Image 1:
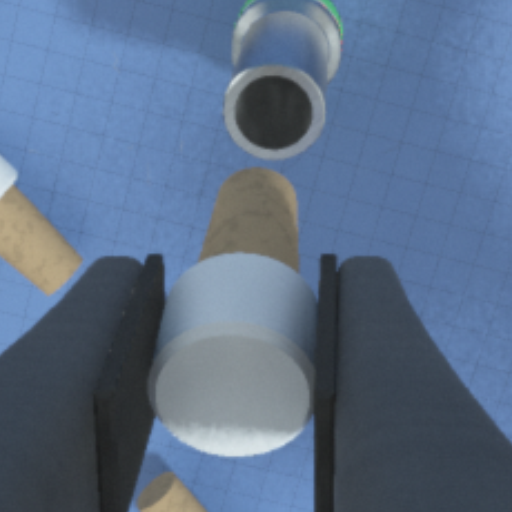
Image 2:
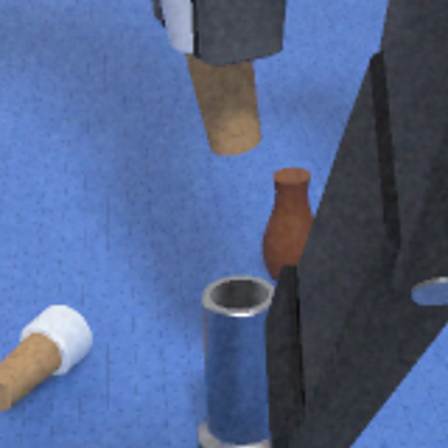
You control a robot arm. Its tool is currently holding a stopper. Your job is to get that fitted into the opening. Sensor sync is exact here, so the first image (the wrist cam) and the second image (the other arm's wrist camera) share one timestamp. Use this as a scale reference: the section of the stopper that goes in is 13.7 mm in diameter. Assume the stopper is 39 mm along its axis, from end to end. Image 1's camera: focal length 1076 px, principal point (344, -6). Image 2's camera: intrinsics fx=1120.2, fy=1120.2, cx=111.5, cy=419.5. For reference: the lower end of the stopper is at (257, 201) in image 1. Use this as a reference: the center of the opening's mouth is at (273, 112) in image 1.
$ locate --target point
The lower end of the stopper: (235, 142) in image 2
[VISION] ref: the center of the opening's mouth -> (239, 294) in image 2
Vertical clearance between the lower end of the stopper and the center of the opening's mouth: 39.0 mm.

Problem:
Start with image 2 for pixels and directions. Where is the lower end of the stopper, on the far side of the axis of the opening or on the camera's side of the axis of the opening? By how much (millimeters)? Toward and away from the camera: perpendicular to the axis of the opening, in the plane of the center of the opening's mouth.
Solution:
0 mm

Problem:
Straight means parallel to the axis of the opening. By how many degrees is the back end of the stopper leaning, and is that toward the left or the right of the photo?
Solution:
8.5°, toward the left.

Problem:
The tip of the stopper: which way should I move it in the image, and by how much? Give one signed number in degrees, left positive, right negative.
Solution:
8.5°

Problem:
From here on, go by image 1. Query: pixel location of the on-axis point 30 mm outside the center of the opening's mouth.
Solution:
(260, 177)

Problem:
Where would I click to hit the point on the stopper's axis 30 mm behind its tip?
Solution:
(239, 340)

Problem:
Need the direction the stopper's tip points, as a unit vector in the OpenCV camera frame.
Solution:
[-0.01, -0.37, 0.93]

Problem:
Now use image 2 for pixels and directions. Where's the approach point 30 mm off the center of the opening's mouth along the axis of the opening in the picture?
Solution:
(236, 180)

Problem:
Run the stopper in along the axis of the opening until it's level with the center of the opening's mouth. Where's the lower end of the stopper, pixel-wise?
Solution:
(239, 294)

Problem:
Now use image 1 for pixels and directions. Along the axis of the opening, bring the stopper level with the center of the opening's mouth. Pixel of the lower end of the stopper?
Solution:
(274, 113)
